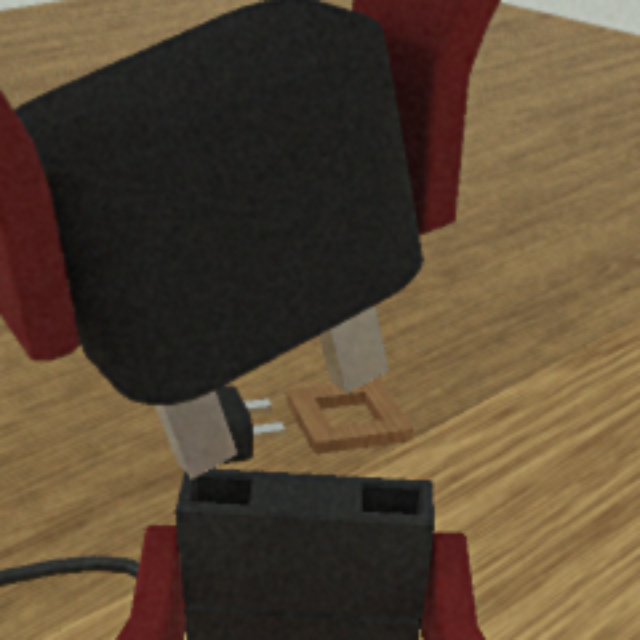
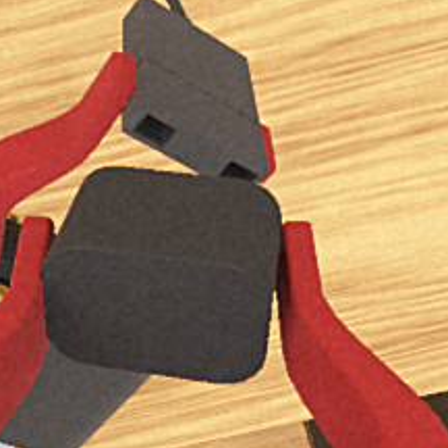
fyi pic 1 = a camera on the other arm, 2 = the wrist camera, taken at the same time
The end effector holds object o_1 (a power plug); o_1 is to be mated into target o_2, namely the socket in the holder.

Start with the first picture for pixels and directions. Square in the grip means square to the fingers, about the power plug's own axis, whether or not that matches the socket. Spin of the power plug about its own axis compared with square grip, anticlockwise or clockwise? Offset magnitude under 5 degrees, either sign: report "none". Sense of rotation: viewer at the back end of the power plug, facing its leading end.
none
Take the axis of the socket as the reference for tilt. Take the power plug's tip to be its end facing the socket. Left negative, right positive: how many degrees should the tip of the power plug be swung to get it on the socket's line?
-14°
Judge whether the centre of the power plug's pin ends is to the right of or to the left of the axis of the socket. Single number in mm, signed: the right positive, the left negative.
-3
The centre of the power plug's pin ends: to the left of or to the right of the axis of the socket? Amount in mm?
Left, 3 mm
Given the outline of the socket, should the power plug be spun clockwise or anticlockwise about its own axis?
Clockwise
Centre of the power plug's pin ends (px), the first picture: (286, 419)
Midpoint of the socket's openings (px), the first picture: (306, 493)
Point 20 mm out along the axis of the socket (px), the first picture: (309, 364)
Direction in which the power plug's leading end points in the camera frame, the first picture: [0.23, 0.71, 0.66]
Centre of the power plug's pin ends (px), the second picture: (190, 182)
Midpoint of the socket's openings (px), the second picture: (197, 154)
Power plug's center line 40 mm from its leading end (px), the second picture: (155, 310)
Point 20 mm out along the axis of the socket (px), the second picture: (203, 217)
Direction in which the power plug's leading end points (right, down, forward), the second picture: [0.20, -0.55, 0.81]
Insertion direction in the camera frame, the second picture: [0.00, -0.66, 0.75]
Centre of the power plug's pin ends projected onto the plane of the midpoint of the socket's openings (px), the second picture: (187, 147)
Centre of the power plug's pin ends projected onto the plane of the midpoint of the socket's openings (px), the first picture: (285, 490)
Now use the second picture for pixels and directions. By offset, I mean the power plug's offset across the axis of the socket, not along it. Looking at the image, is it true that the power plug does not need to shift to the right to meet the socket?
No
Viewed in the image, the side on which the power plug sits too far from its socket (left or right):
Left
